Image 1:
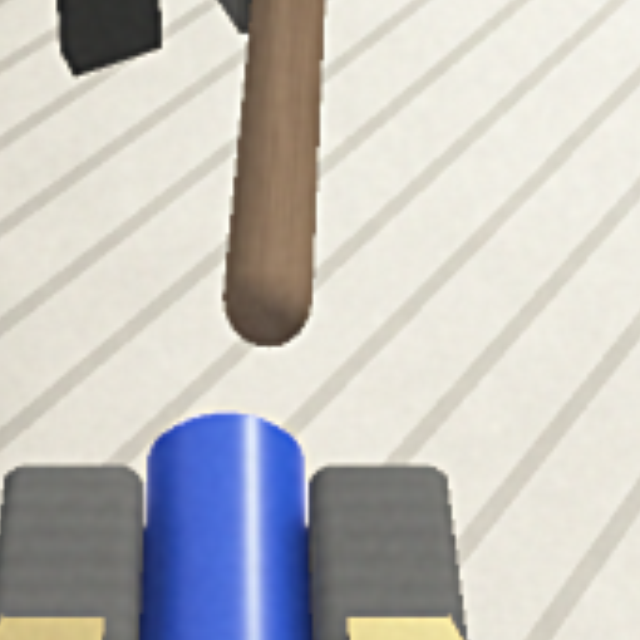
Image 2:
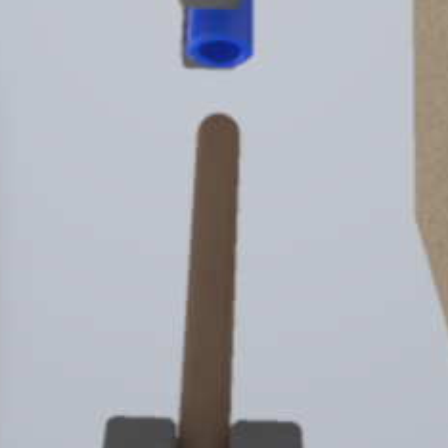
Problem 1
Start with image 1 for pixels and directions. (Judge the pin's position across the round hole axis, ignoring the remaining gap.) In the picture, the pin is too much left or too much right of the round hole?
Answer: Too much right
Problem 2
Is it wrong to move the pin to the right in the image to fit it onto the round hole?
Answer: Yes
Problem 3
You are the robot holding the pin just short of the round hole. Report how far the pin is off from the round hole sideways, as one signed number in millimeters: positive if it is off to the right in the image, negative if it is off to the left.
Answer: +3 mm
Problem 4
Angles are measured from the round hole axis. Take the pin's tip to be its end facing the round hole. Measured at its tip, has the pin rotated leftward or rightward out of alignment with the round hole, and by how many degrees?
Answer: Leftward, 5°
